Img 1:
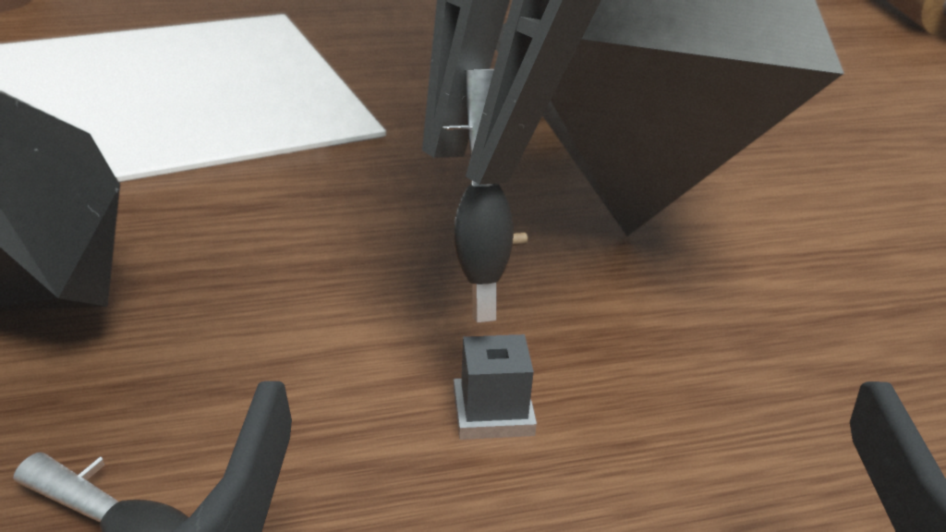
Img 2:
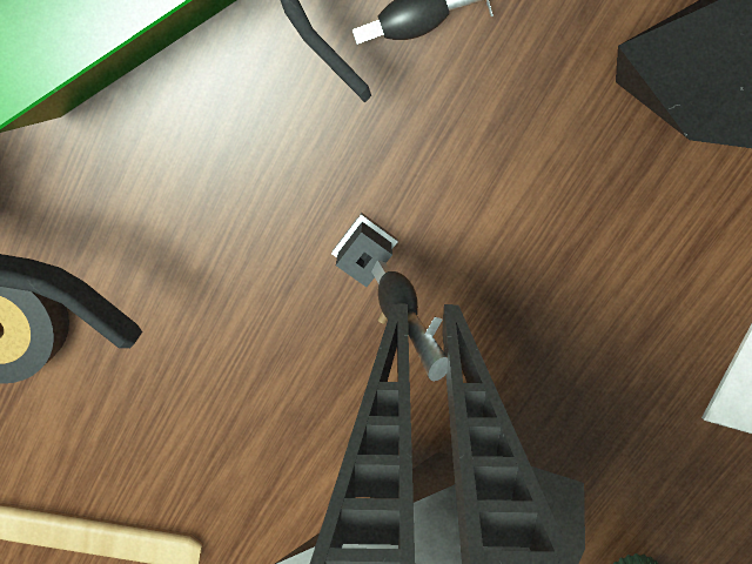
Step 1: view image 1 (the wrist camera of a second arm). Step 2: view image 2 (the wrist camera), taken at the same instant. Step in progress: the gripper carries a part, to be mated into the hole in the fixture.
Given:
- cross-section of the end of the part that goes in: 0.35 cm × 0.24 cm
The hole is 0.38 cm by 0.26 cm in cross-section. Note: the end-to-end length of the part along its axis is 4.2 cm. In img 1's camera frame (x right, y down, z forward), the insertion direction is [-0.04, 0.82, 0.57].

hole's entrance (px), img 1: (497, 353)
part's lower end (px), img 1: (484, 319)
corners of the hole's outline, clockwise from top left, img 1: (486, 349), (507, 348), (509, 358), (487, 359)
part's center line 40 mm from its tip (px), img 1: (483, 84)
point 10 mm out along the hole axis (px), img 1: (500, 309)
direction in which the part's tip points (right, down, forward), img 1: [0.01, 0.97, 0.25]
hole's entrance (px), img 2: (364, 260)
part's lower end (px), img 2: (378, 266)
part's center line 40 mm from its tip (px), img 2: (435, 362)
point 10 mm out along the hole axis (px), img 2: (363, 272)
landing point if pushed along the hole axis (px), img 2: (378, 260)
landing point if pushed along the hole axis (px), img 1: (482, 343)

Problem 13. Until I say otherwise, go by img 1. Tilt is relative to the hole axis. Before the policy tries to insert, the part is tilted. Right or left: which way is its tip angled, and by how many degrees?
Right, 4 degrees

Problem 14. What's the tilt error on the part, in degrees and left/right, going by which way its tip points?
4° right

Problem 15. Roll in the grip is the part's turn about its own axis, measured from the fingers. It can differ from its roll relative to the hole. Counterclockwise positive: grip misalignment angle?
-26°

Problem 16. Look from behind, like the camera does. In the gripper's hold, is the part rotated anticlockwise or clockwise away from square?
It's rotated clockwise by 26 degrees.

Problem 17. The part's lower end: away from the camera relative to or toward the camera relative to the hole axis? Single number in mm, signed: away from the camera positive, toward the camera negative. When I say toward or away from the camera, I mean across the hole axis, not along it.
2.5

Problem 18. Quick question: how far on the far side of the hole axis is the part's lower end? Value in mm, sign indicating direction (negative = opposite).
2.5

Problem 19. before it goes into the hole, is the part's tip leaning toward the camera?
yes

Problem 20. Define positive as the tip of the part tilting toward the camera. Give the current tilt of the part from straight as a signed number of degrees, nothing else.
20

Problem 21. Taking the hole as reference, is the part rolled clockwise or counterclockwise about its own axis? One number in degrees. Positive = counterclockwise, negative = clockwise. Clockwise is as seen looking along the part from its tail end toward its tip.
12

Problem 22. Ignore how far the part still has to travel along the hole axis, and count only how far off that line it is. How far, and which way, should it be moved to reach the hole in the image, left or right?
2.7 mm right

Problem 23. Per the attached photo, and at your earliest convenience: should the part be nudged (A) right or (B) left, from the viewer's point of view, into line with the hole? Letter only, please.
A

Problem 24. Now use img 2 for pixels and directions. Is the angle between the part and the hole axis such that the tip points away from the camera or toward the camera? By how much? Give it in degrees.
toward, 12 deg

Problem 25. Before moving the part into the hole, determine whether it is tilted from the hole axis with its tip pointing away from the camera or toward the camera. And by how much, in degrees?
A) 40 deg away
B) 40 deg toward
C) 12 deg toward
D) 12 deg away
C
